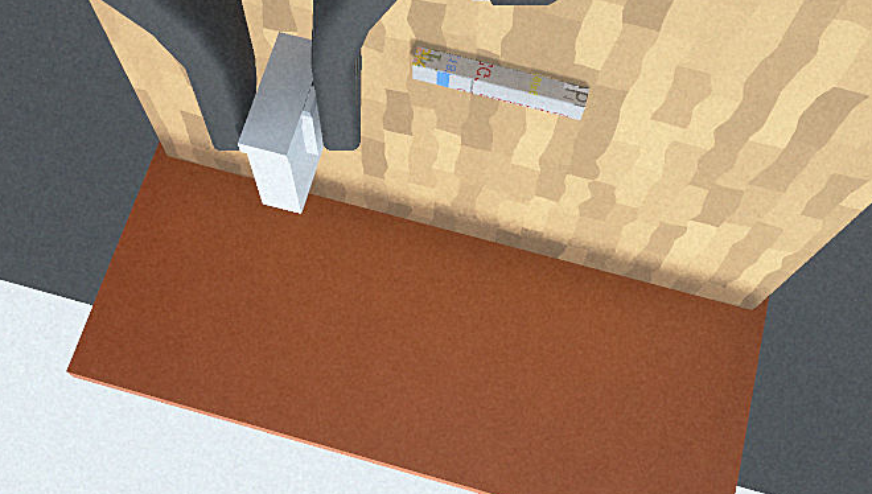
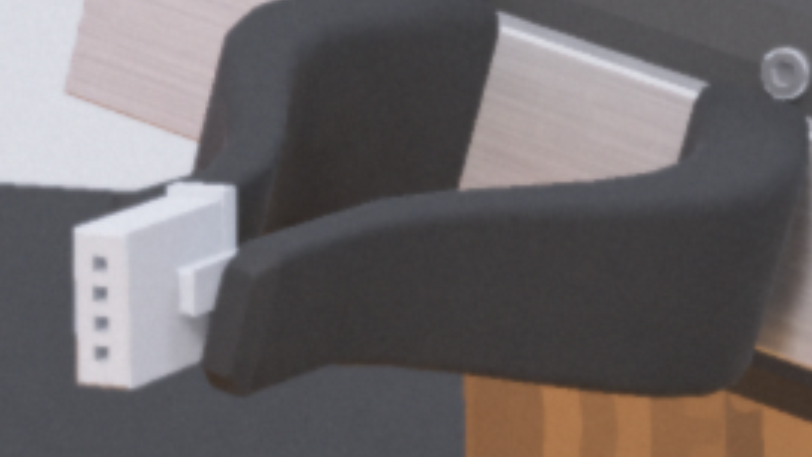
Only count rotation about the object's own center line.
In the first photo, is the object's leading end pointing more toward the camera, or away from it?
Away
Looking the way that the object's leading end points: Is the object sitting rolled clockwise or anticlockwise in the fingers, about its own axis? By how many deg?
Clockwise, 15°
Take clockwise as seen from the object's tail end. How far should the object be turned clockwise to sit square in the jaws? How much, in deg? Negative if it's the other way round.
-15
